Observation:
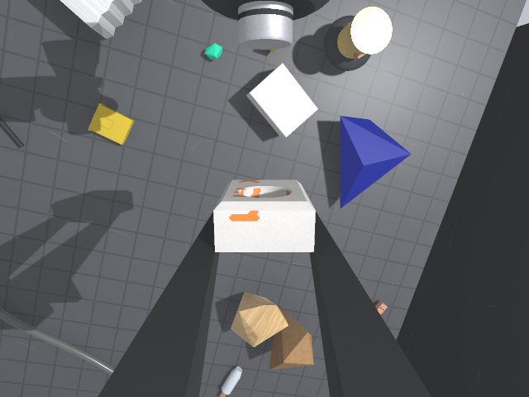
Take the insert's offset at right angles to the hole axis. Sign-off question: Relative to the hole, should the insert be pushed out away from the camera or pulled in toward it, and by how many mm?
In toward the camera, 2.8 mm

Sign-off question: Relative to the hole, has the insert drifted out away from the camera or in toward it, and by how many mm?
Out away from the camera, 2.8 mm

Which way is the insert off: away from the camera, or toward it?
away
